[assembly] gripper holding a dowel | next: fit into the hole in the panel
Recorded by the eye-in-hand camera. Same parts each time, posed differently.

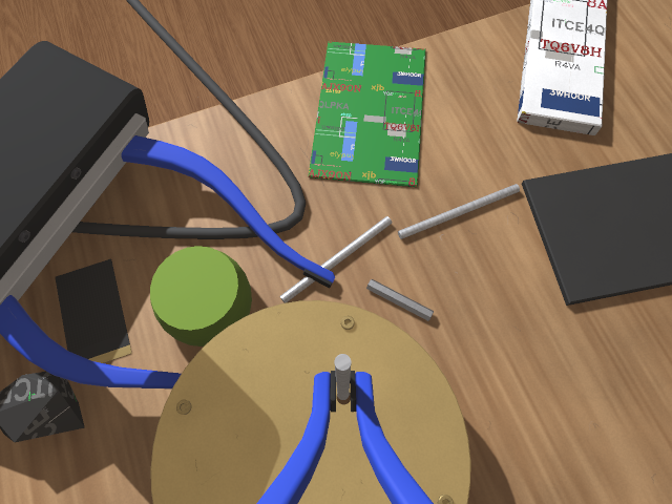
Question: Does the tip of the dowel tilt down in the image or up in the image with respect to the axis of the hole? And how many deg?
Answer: 0°
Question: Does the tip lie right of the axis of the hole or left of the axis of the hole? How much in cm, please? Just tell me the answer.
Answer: 0.0 cm

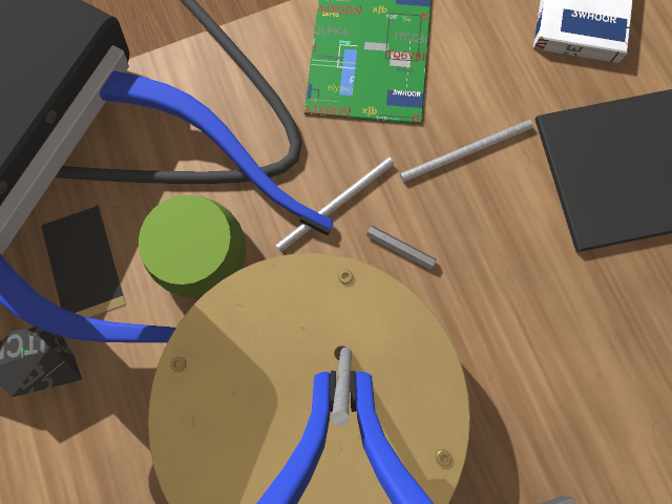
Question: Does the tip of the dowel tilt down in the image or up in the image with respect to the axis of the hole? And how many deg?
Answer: up, 17°
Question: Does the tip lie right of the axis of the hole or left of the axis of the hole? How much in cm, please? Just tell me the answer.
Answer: right, 0.2 cm

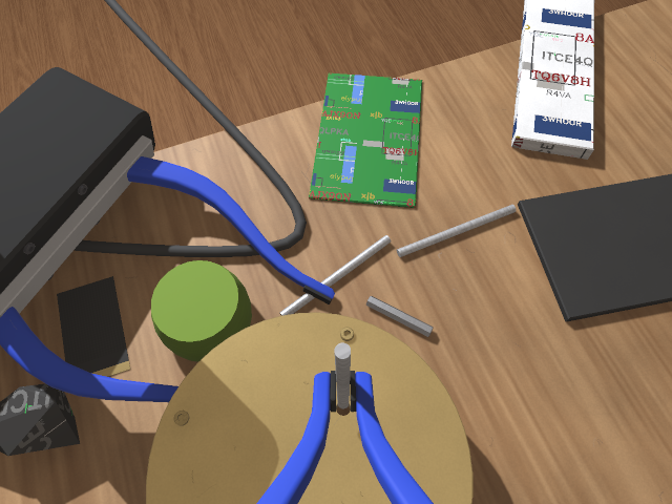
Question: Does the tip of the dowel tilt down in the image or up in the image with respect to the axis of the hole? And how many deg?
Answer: 0°
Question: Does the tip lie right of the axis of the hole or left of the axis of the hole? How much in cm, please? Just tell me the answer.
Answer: 0.0 cm

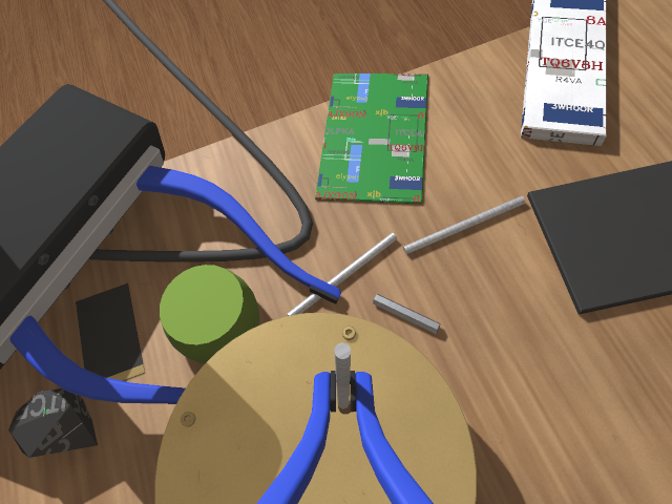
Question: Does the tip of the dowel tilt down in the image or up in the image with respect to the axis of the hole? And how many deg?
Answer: 0°
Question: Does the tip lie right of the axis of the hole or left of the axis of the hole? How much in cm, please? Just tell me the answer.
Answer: 0.0 cm

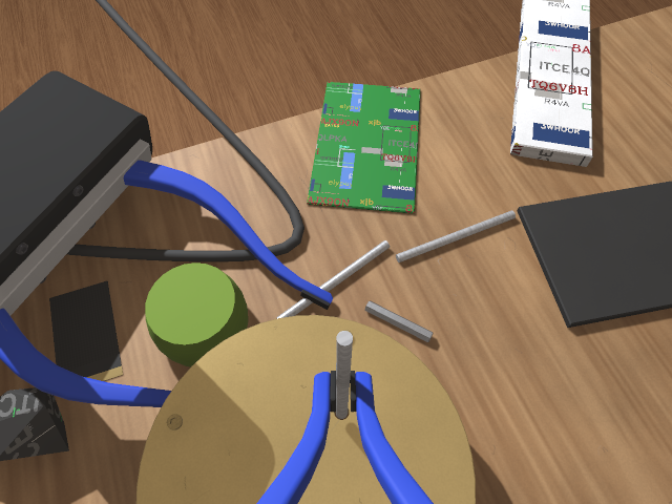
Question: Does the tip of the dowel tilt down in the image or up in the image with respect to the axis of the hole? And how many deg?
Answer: down, 4°
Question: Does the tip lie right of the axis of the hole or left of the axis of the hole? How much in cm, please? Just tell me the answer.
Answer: 0.0 cm
